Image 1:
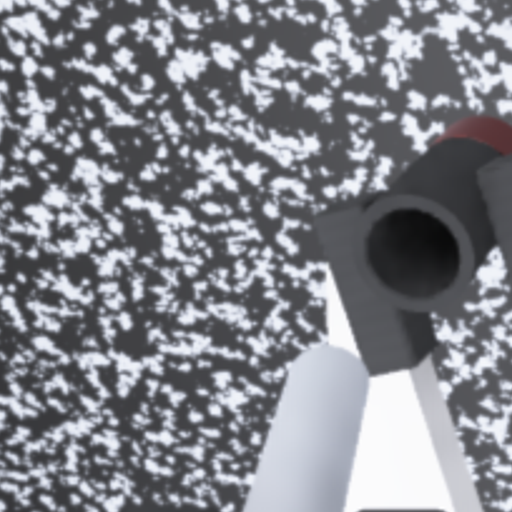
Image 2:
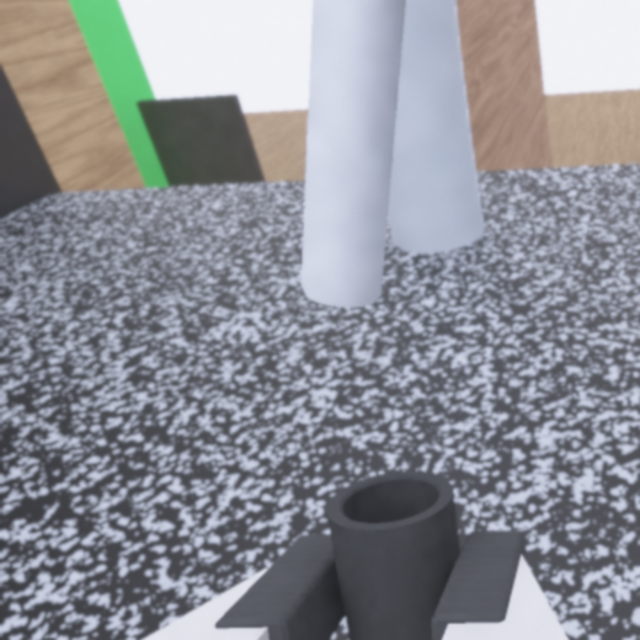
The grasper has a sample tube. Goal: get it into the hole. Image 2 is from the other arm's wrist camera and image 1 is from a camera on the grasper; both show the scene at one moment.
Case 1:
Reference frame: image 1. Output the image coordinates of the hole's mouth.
(412,254)
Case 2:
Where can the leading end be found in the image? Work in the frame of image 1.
(330,377)
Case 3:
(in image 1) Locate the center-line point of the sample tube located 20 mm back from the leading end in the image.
(303,479)
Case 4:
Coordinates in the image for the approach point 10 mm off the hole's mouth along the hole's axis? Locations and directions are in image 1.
(386,286)
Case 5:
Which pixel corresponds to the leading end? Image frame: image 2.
(341,295)
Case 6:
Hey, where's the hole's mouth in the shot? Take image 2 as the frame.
(391,498)
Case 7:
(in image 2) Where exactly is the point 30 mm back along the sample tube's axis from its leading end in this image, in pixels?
(359,4)
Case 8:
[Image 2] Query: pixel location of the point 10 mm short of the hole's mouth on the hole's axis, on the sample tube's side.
(380,426)
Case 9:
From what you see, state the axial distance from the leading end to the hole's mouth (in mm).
27.3 mm
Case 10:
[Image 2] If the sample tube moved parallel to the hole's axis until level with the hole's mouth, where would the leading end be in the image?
(374,508)
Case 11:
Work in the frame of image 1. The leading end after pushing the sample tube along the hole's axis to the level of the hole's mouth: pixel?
(410,276)
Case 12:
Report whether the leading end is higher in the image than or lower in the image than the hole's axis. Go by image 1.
lower
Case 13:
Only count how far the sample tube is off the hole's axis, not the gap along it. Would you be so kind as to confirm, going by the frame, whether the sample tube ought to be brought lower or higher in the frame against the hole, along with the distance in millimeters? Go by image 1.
Higher, 3.0 mm
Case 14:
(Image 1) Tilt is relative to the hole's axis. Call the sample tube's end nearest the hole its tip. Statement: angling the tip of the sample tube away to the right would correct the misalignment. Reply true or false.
true
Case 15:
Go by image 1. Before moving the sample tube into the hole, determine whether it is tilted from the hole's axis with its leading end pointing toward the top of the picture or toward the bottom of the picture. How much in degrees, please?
0°
